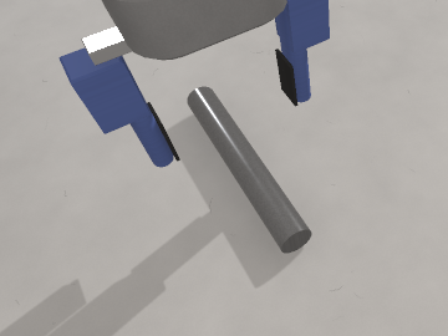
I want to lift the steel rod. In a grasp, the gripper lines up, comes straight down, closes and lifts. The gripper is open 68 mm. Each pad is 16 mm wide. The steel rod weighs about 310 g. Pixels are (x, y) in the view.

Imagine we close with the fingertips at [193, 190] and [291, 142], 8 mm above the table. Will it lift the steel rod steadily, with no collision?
Yes
